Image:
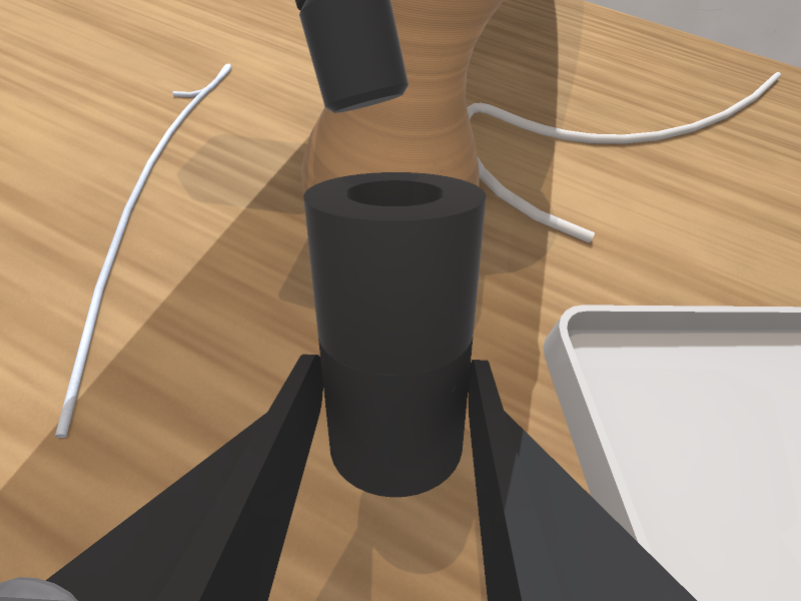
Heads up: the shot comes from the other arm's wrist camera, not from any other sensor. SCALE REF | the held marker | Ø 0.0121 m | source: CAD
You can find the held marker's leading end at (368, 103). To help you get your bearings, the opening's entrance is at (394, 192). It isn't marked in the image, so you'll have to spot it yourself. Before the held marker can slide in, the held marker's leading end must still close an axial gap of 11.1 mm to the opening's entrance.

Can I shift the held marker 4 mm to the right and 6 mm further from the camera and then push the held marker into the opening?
Not yet. That move goes the wrong way. Tilt the held marker's back end 13° to the right and 8° nearer to the camera, pivoting on its leading end. Move the held marker 4 mm to the right and 6 mm nearer to the camera. Then guide it straight in.
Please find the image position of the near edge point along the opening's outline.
(396, 206)
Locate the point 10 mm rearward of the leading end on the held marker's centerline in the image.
(348, 24)
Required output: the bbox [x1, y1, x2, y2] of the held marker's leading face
[334, 94, 403, 113]
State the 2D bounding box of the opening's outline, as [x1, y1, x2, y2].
[345, 180, 444, 206]
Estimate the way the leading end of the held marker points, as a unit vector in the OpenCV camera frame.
[0.24, 0.91, 0.35]
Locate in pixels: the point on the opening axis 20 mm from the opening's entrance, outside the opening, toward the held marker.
(394, 27)
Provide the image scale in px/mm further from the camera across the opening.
1.9
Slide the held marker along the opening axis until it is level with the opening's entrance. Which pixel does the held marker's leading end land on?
(371, 182)
